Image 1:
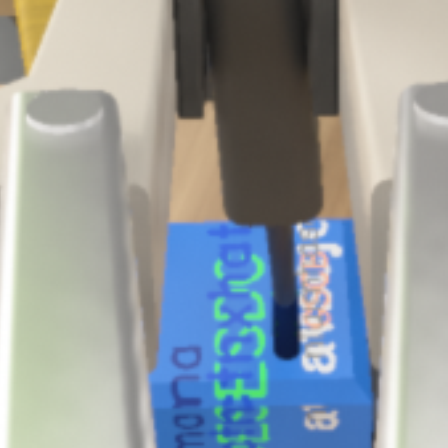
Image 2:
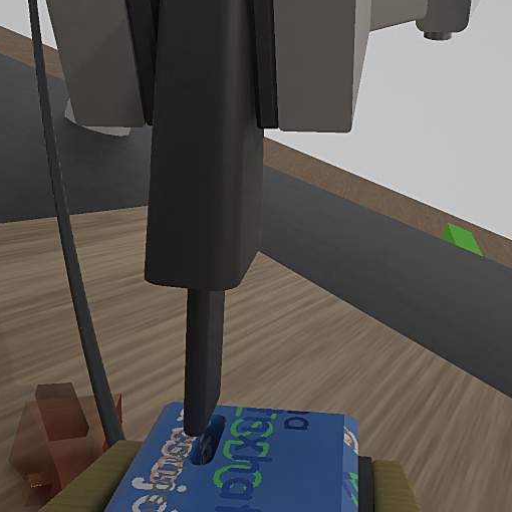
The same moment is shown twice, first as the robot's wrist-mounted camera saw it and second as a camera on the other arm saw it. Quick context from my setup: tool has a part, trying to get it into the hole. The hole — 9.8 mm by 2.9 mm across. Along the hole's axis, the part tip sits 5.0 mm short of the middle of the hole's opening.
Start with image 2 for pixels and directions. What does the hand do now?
Tilt the part's rear end 3° left, pivoting on its tip. Move the part 0.6 mm right and 2.4 mm to the far side. Then push it straight in.
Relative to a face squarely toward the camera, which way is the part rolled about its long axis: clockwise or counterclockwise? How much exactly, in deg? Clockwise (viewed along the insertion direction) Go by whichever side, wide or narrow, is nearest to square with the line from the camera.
13° clockwise
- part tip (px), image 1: [284, 269]
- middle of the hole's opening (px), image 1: [285, 318]
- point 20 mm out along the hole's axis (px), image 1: [282, 194]
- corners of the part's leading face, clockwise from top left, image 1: [272, 234], [294, 233], [297, 304], [274, 305]
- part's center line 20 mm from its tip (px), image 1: [270, 139]
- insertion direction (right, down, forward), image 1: [0.05, 0.76, 0.65]
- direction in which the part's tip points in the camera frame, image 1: [0.09, 0.75, 0.65]
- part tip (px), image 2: [202, 413]
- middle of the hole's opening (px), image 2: [208, 438]
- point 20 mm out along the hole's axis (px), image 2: [207, 280]
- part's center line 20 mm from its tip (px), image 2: [209, 244]
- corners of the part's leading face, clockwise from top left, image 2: [202, 391], [221, 393], [202, 437], [181, 435]
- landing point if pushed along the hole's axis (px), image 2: [203, 451]
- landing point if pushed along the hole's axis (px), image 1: [285, 298]
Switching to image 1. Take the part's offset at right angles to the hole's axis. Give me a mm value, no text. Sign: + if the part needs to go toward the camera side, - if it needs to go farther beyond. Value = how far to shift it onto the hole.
2.5
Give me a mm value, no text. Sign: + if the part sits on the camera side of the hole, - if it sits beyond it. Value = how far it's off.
-2.5
